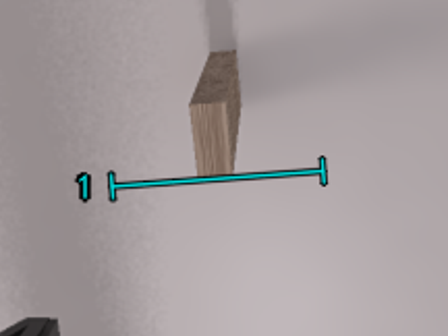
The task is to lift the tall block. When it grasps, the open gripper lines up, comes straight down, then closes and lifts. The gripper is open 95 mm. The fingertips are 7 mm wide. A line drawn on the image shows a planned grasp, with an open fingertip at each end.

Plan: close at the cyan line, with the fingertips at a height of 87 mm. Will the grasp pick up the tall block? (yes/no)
no
